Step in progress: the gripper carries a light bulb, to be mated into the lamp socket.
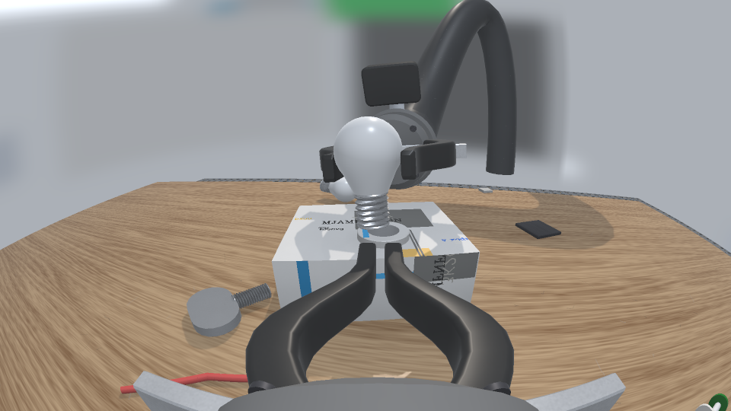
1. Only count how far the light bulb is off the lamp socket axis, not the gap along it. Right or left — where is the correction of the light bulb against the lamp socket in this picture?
Right

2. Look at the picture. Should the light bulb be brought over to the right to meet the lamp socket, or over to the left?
right

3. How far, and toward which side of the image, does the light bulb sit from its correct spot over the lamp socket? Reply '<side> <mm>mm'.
left 5mm

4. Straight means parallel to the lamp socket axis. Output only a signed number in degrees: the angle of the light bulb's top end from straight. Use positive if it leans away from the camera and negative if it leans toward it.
3

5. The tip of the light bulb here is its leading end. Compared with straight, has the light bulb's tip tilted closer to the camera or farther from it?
Closer to the camera.

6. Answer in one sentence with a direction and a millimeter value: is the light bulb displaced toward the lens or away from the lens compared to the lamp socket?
It is displaced 13 mm toward the lens.

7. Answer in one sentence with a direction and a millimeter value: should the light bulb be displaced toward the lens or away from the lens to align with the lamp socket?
It should be displaced 13 mm away from the lens.

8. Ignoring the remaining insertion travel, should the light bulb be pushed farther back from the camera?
Yes.

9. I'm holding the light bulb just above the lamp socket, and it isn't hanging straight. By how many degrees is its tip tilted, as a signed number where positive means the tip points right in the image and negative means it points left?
4°

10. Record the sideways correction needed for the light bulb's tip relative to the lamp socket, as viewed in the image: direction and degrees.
Left, 4°
